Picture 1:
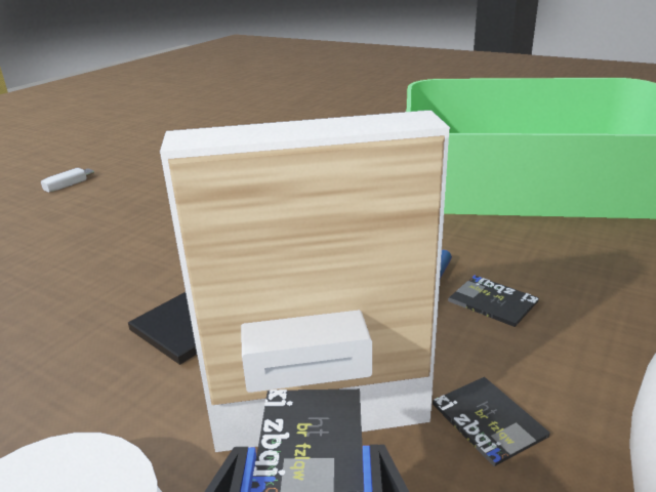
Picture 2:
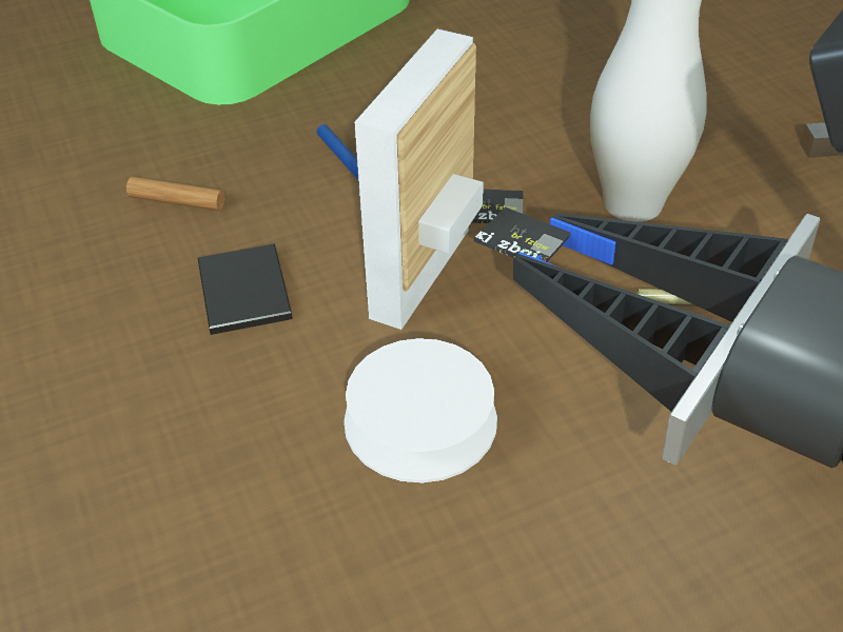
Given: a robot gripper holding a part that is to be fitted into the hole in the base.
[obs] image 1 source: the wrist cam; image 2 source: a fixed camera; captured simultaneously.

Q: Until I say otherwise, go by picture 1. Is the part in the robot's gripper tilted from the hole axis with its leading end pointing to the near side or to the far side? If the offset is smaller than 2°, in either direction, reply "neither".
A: Far side

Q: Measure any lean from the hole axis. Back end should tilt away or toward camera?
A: away
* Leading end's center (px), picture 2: (489, 223)
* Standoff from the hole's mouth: 10.6 mm
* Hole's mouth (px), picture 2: (466, 217)
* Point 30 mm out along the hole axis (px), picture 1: (324, 450)
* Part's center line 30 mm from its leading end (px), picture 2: (552, 248)
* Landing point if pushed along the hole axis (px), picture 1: (308, 365)
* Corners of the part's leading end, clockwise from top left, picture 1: (267, 389), (359, 388), (360, 394), (268, 396)
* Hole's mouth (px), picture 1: (308, 365)
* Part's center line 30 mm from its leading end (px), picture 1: (308, 487)

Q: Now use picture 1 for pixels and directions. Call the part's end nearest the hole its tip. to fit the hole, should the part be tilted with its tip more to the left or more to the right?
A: left

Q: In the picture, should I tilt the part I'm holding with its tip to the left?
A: Yes
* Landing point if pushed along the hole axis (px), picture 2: (466, 217)
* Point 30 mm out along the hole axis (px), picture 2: (532, 236)
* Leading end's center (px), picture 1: (313, 392)
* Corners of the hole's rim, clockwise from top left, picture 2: (477, 198), (477, 203), (454, 236), (454, 232)

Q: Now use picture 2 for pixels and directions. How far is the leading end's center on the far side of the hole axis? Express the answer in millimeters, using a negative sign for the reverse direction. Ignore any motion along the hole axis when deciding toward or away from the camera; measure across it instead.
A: -0.1

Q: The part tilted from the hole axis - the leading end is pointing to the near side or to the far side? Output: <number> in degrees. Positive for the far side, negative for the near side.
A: 8.3

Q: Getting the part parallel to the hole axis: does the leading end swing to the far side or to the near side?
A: Near side
